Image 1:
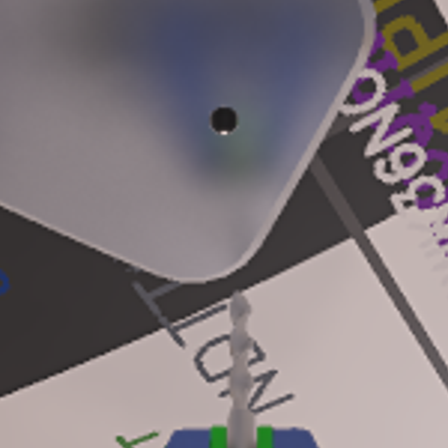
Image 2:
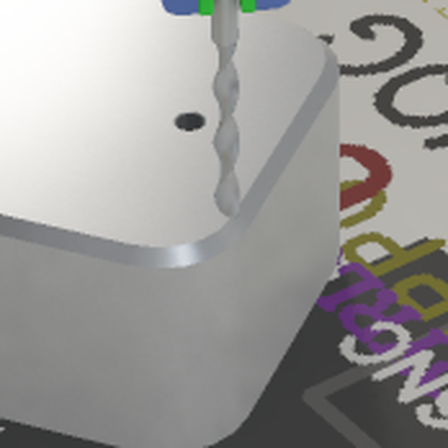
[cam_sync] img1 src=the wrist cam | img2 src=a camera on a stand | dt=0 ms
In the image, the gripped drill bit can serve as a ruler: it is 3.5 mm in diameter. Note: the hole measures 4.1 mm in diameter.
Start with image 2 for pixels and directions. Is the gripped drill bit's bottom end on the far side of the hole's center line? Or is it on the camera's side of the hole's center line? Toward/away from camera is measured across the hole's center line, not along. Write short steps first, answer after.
Image 2: leading end at [227, 211], hole at [189, 121]
Image 1: leading end at [241, 299], hole at [223, 120]
Let g be the gap along the axis, d the offset away from image 2's camera, and s the offset to the right in image 2
s ≈ 4.7 mm
In image 2 it looks -11.7 mm out along the axis: 0.8 g + 0.59 d = -11.7
In image 1 it looks 27.0 mm out along the axis: 0.39 g - 0.92 d + 0.04 s = 27.0
Solving: g = 5.2 mm, d = -26.9 mm
Answer: camera's side
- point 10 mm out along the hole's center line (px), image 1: [222, 149]
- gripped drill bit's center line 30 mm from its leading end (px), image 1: [241, 432]
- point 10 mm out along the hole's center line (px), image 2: [188, 60]
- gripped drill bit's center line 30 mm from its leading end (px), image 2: [224, 21]
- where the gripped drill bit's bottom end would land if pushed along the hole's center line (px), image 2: [227, 244]
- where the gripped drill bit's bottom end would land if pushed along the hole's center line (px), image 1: [241, 280]
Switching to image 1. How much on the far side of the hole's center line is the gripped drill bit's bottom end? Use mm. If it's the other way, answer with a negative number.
+27.2
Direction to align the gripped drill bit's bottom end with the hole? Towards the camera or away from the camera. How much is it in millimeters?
towards, 27.2 mm
